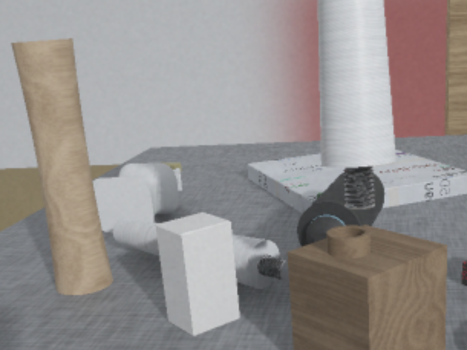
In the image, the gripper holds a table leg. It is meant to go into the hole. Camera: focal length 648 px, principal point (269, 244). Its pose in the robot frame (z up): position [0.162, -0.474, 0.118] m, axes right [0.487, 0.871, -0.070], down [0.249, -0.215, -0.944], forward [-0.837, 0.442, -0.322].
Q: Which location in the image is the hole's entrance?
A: (348, 231)

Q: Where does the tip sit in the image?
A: (360, 206)

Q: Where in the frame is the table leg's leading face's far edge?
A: (360, 204)

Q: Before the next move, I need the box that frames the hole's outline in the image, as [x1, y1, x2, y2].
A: [332, 227, 364, 236]

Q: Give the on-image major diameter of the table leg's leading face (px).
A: 30

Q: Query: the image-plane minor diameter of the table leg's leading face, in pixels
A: 5

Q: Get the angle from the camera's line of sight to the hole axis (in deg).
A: 72

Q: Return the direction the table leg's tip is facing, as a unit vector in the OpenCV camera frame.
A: [0.08, 0.97, 0.22]

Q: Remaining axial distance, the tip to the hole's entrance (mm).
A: 10.2 mm

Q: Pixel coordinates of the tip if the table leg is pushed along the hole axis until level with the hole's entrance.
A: (361, 236)

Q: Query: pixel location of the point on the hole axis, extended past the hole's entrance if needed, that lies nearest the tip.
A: (347, 202)

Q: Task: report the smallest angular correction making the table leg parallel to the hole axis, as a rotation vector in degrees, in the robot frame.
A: [2, 5, 0]

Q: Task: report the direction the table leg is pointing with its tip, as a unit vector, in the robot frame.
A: [0.09, -0.04, -0.99]

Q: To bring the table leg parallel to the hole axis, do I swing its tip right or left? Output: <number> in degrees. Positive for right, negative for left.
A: -1

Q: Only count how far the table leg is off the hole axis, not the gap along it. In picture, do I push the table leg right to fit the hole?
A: No

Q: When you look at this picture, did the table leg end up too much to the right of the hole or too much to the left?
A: right

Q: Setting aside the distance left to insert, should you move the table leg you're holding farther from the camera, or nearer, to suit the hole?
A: Farther

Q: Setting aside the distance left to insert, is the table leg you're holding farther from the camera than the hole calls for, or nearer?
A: Nearer

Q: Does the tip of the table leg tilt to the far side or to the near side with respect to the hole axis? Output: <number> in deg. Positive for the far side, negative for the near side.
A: -6

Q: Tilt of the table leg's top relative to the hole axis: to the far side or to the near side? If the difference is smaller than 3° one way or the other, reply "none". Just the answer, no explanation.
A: Far side

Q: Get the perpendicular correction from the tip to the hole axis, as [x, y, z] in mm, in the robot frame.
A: [-6.9, -0.1, 0.0]
